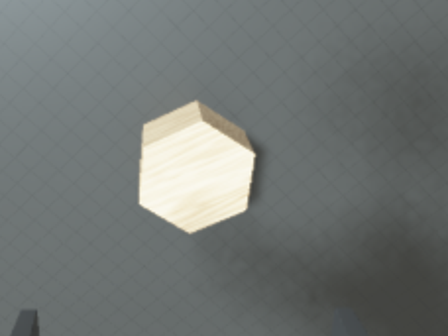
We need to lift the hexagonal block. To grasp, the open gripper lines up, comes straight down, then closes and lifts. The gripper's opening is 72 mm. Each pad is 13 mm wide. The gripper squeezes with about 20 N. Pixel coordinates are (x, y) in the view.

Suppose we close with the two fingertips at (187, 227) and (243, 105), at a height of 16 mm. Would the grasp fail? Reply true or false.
false
